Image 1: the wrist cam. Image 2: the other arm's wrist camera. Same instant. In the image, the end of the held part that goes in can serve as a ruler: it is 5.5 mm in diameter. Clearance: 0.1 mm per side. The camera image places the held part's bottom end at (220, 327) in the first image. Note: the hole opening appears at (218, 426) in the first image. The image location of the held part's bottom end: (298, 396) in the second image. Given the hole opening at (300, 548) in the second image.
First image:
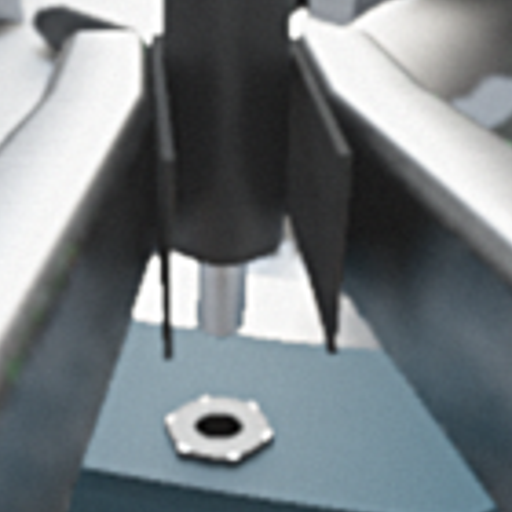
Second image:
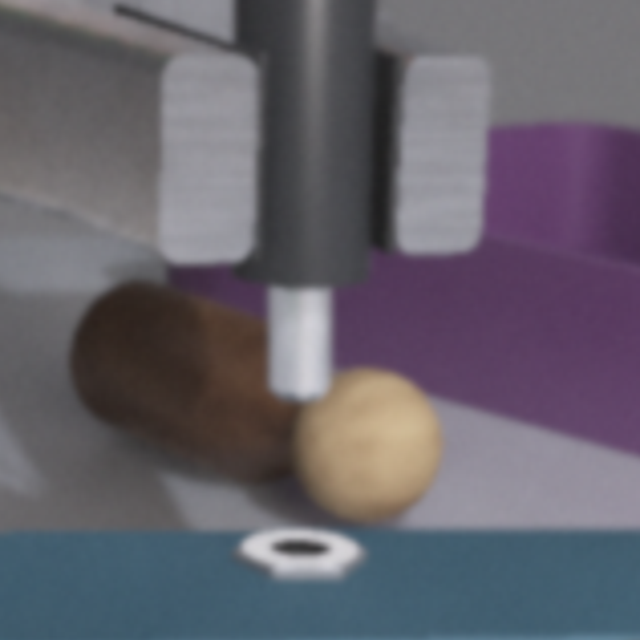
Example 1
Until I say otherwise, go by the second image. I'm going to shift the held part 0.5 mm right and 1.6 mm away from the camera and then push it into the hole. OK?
No. That move goes the wrong way. Move the held part 0.5 mm right and 1.6 mm toward the camera. Then push it straight in.
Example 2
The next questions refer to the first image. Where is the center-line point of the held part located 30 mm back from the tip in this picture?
(225, 57)
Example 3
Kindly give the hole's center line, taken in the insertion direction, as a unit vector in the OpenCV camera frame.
[0.02, 0.94, 0.33]
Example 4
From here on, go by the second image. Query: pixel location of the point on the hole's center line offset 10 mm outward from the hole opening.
(303, 443)
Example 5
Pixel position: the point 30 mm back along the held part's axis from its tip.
(303, 56)
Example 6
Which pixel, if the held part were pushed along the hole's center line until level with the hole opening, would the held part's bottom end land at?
(294, 542)
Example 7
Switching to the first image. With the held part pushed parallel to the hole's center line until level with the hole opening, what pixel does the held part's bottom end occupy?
(217, 435)
